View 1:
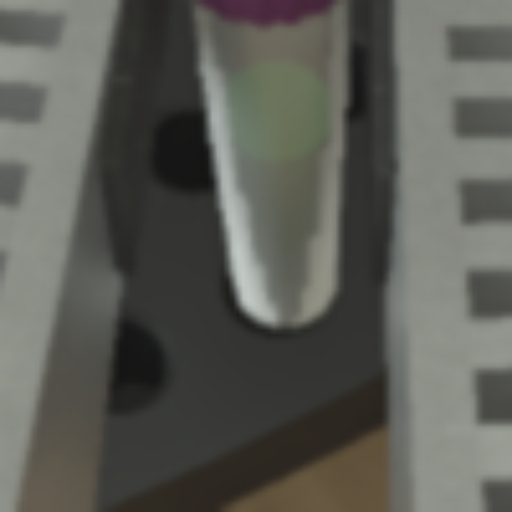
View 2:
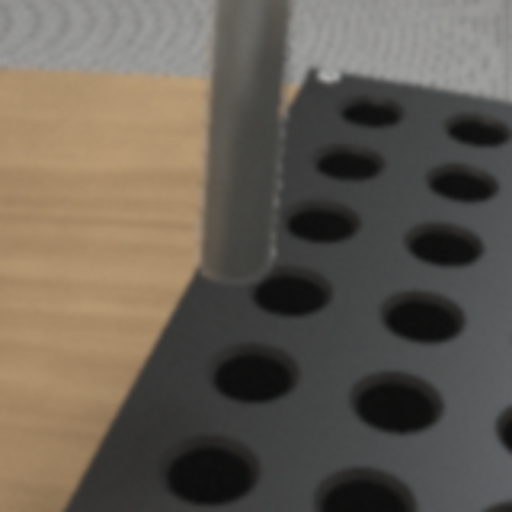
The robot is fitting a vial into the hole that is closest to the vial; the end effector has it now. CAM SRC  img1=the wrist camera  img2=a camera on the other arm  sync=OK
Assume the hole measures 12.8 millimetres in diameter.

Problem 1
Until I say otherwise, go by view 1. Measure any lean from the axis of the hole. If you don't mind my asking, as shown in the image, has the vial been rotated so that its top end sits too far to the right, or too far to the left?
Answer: Its top end sits 3° too far to the left.
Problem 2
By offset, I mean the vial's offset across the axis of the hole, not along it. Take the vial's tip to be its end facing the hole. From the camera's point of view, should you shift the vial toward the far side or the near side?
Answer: The far side
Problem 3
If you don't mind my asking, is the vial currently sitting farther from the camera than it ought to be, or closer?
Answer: closer
